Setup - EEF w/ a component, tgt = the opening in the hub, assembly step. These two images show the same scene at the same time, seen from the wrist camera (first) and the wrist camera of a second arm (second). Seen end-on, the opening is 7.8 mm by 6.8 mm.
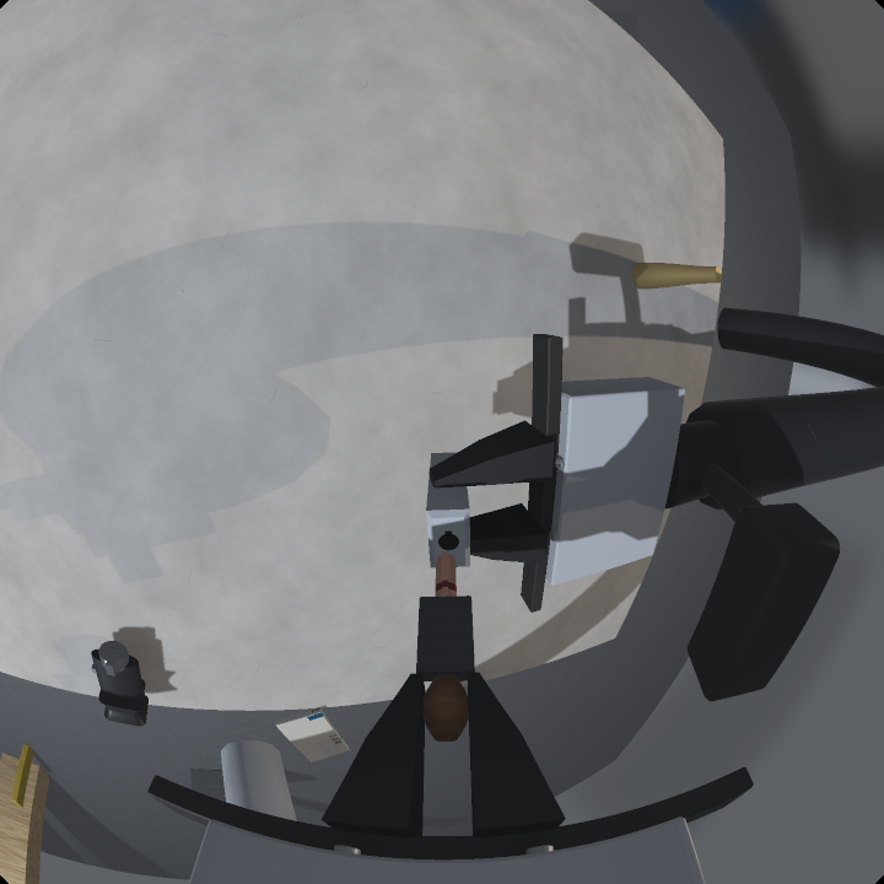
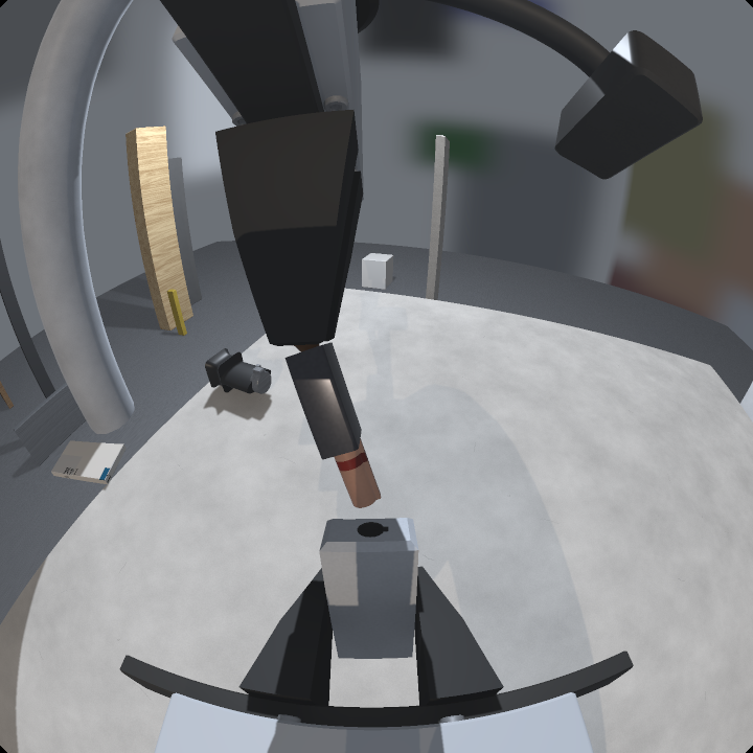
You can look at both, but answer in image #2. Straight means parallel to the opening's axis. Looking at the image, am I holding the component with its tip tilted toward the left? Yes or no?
No
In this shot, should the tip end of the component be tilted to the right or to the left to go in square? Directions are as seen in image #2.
It should be tilted to the left.
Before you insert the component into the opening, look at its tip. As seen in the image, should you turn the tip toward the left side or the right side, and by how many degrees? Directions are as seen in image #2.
The left side, 16.0 degrees
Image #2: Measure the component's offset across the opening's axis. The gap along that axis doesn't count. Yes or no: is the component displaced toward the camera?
No
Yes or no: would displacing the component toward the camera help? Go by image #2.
Yes
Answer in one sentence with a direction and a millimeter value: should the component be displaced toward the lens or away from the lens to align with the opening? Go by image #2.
It should be displaced 1.1 mm toward the lens.
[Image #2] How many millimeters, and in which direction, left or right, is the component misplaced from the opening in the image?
1.1 mm, left
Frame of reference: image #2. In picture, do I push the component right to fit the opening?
Yes
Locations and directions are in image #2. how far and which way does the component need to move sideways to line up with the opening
1.1 mm right
